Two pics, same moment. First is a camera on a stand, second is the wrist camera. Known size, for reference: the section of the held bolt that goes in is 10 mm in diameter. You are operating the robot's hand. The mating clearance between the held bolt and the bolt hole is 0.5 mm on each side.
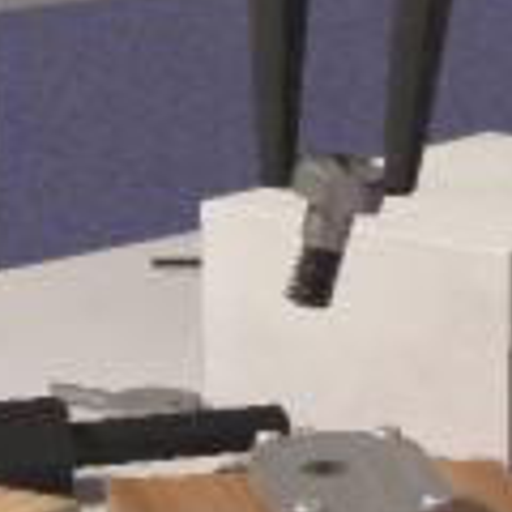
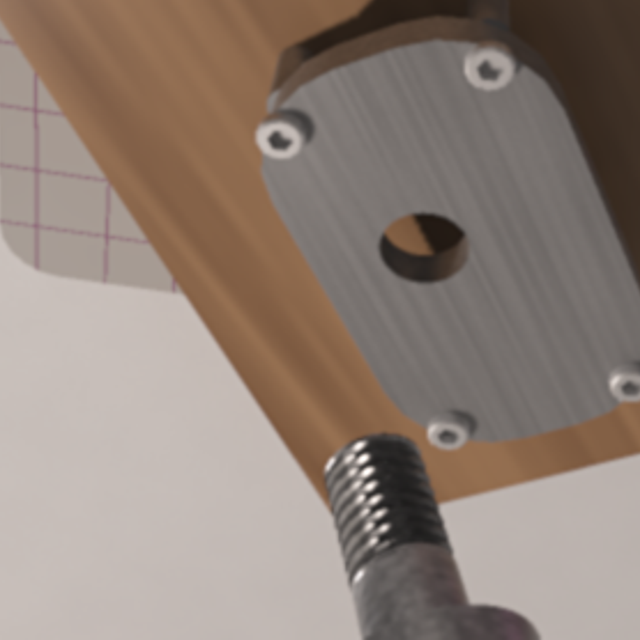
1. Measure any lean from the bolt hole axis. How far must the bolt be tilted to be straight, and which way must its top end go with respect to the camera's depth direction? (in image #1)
5 degrees, top end away from the camera

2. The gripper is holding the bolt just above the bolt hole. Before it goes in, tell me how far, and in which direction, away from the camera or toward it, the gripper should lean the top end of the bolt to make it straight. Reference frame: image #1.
5 degrees, away from the camera

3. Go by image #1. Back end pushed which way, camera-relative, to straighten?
Away from the camera.

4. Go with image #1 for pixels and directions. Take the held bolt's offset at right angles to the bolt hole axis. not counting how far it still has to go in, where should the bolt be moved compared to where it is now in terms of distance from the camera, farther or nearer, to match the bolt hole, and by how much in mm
nearer, 2 mm

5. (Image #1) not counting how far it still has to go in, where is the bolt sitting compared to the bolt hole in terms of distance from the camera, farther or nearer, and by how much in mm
farther, 2 mm

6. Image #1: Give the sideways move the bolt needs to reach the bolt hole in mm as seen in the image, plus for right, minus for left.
+4 mm

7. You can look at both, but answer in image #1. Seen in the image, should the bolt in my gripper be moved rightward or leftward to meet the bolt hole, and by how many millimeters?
Rightward, 4 mm

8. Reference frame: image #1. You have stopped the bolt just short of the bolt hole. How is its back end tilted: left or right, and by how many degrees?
Right, 15°

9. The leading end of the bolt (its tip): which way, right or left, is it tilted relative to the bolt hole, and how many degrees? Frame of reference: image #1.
Left, 15°

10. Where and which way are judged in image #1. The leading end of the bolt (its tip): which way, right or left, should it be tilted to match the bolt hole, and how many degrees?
Right, 15°
